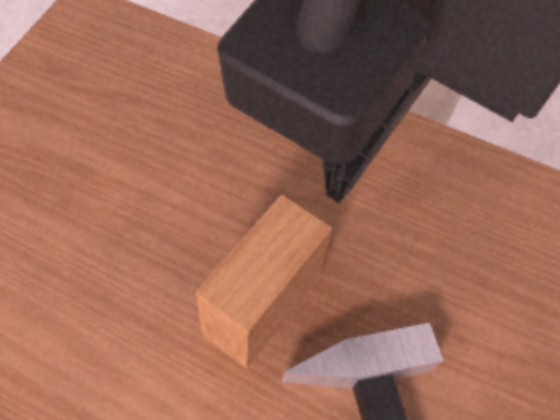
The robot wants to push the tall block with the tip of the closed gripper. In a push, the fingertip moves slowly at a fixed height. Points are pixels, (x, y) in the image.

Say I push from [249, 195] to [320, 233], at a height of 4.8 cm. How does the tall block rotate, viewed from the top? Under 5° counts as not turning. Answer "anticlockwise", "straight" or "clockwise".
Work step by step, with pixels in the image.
In the image, it goes mostly right.
The center of mass is at [263, 285]. Projected to the push's height, it's at [264, 272].
The push's line passes above the center of mass.
Pushing right, above the center of mass, turns it clockwise.
Answer: clockwise
